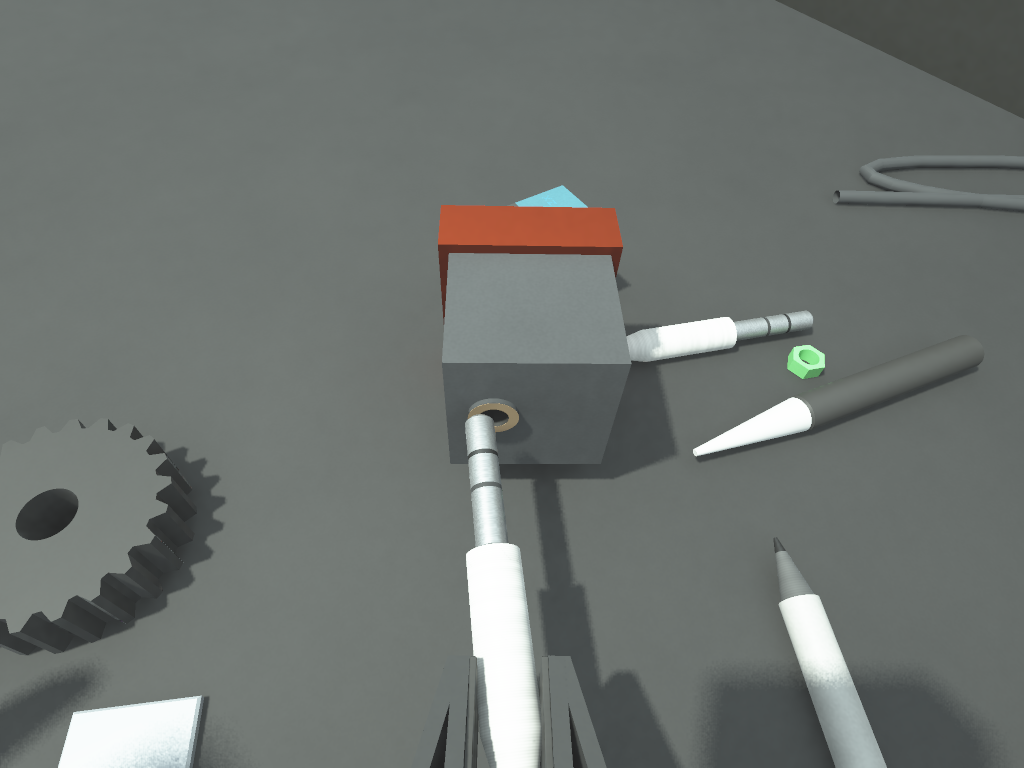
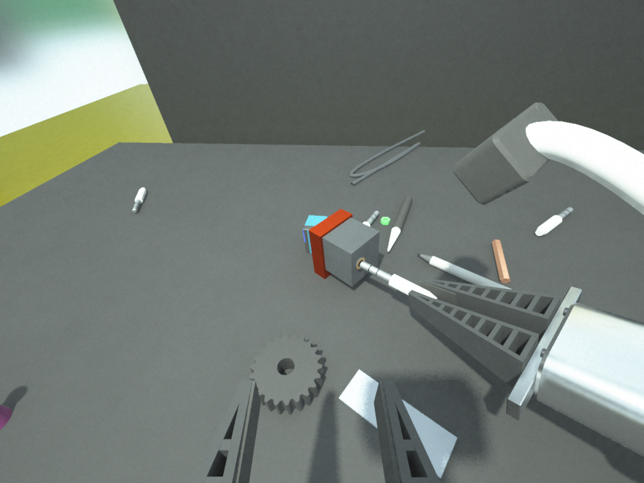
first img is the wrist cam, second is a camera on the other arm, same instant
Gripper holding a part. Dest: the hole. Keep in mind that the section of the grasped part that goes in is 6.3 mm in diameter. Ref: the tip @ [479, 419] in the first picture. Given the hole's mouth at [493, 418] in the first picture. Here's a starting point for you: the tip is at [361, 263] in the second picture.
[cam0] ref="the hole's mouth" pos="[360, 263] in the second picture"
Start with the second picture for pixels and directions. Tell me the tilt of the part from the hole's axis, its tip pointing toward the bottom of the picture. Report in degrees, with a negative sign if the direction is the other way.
3
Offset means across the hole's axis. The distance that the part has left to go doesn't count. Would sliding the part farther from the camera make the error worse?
No
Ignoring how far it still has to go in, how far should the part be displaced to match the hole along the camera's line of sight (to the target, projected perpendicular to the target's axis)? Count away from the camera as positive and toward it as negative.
+5.0 mm
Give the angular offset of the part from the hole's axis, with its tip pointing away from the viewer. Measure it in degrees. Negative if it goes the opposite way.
-6
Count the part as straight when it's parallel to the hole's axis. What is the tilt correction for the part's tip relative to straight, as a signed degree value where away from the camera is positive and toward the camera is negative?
+6°
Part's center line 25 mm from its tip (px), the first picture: [490, 528]
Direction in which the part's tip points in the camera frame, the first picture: [-0.12, -0.81, 0.57]
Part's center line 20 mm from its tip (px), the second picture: [381, 274]
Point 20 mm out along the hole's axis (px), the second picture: [379, 274]
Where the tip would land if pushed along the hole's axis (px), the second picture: [358, 262]
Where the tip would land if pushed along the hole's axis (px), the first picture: [479, 408]
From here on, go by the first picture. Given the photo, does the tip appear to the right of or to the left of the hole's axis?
Left
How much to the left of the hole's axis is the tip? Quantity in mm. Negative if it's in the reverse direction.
3.2
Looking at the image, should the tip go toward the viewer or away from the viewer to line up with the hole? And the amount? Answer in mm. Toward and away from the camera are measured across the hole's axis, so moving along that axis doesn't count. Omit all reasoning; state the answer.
3.8 mm away
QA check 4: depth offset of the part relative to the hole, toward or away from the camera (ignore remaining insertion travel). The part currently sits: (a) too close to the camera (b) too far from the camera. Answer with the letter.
a
